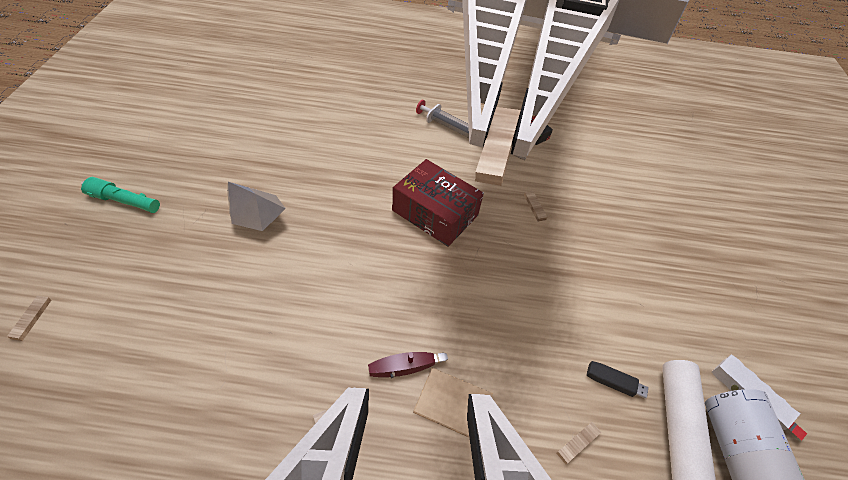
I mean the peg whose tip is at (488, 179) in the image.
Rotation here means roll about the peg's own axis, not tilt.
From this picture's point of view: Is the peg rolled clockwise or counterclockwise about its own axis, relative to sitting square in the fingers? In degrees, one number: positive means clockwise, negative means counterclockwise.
-7
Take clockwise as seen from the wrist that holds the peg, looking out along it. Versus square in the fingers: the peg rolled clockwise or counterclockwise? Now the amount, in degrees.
clockwise, 7°
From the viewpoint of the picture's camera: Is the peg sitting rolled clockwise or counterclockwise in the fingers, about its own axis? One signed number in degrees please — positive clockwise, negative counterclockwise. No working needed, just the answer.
-7
